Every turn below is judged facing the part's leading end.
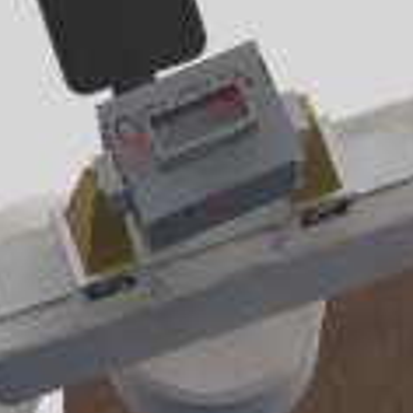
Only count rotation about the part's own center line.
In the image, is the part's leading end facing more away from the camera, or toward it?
toward
